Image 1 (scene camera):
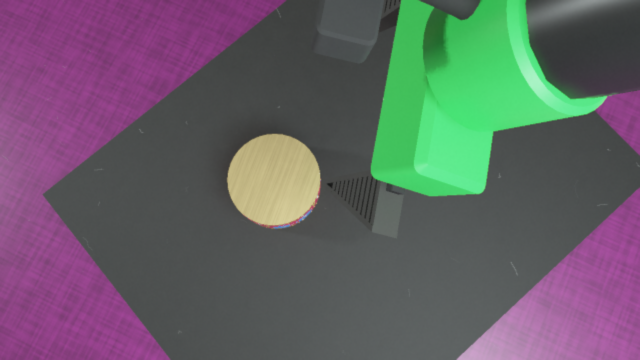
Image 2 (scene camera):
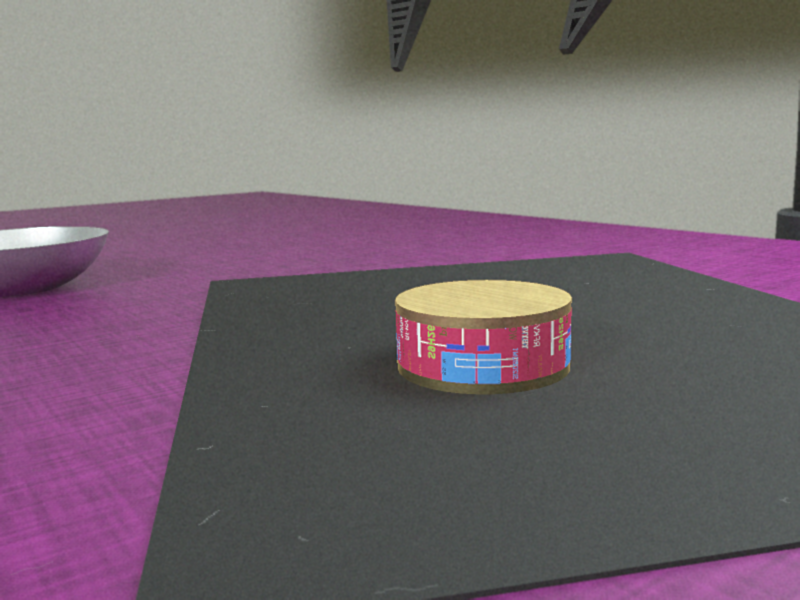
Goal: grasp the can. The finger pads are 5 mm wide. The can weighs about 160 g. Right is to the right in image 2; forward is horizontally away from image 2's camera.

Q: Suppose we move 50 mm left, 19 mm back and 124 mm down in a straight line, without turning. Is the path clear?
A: No.
